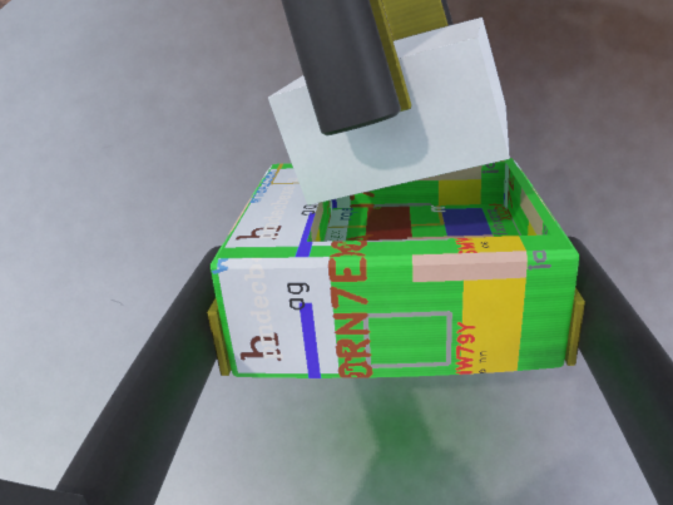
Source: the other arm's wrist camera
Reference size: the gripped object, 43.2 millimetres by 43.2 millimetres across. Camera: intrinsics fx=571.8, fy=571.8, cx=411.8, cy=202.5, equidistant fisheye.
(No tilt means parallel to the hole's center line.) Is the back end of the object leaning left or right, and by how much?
Left, 16°
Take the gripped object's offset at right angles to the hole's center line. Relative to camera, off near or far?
Far
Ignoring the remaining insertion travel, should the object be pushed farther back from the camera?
No.
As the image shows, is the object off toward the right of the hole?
No
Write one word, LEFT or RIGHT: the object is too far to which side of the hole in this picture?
LEFT
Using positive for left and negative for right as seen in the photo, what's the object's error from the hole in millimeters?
+1.2 mm
